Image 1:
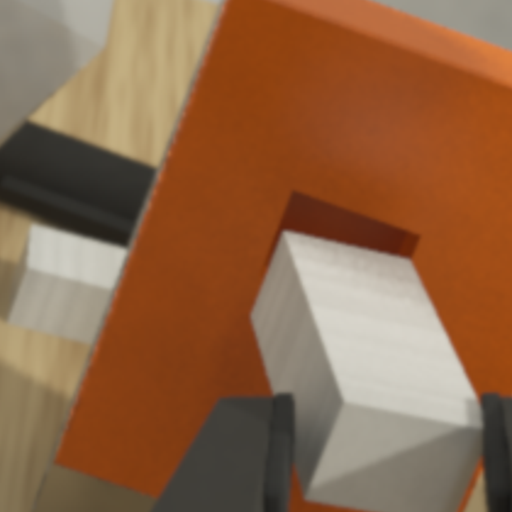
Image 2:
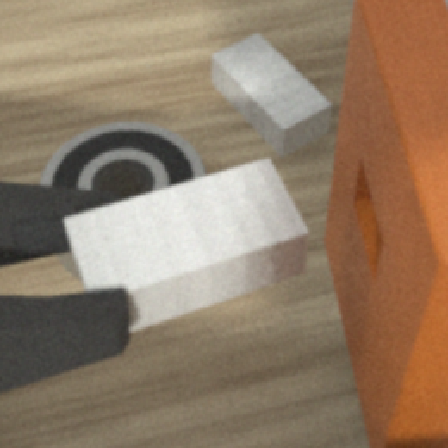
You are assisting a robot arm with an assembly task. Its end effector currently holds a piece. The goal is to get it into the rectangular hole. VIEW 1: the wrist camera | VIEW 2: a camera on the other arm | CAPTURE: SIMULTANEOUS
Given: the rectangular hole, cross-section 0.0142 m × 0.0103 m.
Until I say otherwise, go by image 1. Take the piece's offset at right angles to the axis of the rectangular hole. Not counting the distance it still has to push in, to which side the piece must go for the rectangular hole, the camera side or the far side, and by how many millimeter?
To the far side, 1.7 mm.
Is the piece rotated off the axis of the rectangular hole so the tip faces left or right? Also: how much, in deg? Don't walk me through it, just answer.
left, 13.5°
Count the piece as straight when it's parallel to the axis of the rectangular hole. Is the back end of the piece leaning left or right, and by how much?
Right, 13.5°
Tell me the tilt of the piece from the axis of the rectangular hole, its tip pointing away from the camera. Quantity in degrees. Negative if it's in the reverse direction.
-4.0
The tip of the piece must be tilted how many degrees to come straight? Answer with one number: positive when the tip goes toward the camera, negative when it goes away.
-4.0°
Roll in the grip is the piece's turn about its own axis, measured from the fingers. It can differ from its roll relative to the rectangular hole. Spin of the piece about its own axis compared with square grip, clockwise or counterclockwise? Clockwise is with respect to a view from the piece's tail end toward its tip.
clockwise
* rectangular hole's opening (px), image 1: (339, 255)
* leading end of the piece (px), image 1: (330, 288)
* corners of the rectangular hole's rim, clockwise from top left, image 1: (292, 189), (421, 235), (386, 320), (258, 276)
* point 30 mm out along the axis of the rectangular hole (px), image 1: (330, 405)
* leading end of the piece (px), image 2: (286, 215)
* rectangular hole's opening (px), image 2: (367, 220)
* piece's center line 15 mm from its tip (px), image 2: (181, 248)
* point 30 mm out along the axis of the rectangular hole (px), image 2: (147, 243)
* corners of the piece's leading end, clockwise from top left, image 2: (268, 157), (309, 232), (304, 273), (267, 200)
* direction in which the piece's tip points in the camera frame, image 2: [0.93, -0.28, 0.24]
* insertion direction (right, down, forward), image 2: [0.99, -0.10, 0.10]
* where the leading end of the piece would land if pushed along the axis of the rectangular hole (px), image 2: (366, 207)
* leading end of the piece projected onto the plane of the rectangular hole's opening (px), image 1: (334, 239)
